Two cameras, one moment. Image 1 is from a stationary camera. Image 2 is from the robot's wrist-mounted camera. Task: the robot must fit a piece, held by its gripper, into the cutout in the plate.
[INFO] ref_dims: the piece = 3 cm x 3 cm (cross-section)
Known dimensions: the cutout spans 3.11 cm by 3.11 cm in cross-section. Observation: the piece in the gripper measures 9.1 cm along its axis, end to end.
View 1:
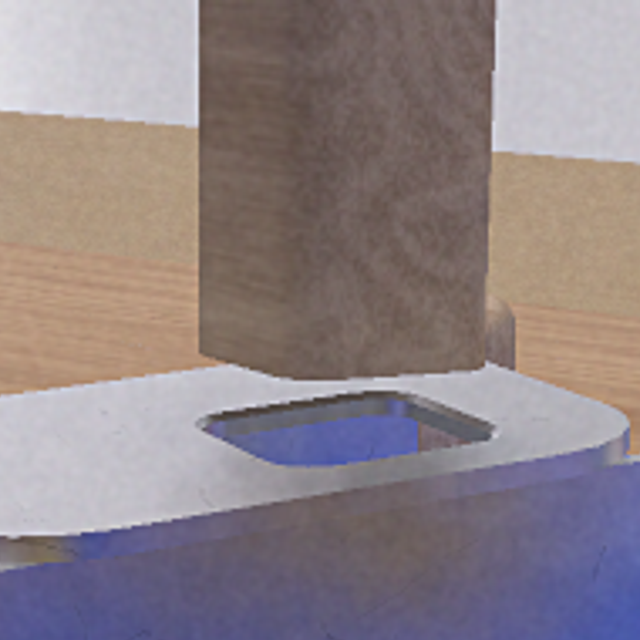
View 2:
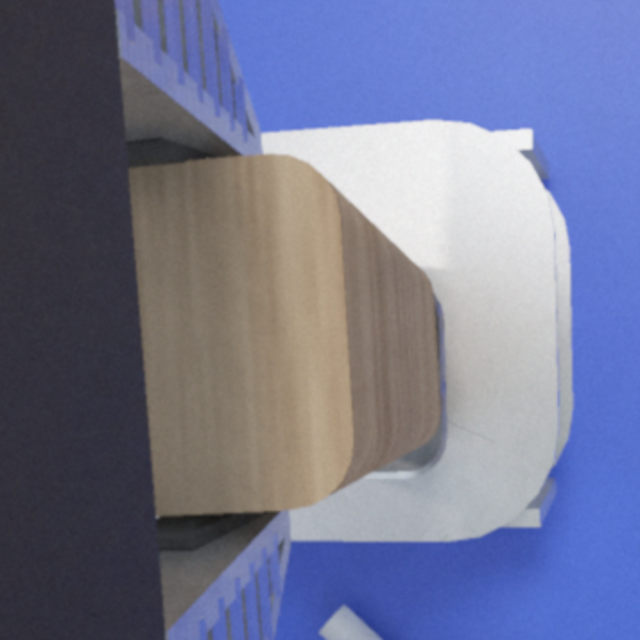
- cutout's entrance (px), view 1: (346, 426)
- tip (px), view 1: (340, 359)
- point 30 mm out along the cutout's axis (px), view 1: (339, 189)
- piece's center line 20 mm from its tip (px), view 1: (342, 200)
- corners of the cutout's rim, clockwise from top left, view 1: (185, 419), (393, 388), (512, 435), (293, 470)
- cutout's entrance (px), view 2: (347, 379)
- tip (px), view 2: (343, 359)
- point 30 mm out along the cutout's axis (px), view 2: (299, 388)
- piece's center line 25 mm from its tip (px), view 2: (314, 355)
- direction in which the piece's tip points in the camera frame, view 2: [0.16, -0.02, 0.99]
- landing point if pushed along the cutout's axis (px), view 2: (354, 357)
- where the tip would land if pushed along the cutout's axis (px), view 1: (342, 419)
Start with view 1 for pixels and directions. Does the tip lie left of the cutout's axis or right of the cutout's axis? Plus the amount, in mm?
1 mm left
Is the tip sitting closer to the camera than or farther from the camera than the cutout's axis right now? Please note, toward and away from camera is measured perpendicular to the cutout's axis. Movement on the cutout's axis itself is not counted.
farther
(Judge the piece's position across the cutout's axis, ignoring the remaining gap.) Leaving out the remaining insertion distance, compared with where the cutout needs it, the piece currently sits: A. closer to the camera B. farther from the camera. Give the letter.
B
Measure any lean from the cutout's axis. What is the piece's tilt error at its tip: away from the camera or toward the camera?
The tip is off by 4° toward the camera.
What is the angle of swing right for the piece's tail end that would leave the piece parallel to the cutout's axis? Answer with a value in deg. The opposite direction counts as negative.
-3
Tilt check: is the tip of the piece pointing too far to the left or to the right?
left
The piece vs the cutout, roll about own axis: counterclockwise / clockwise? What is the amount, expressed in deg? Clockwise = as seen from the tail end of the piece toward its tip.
2 deg counterclockwise
